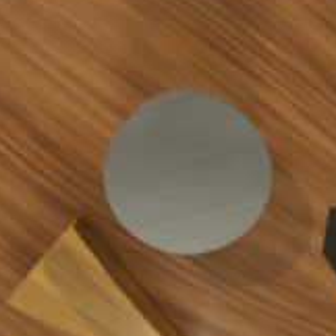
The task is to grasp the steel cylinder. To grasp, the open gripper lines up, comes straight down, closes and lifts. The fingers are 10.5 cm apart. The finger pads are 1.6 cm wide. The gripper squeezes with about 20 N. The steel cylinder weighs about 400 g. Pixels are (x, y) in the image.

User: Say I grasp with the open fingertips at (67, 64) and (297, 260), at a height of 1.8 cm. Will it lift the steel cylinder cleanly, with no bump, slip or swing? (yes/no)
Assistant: yes
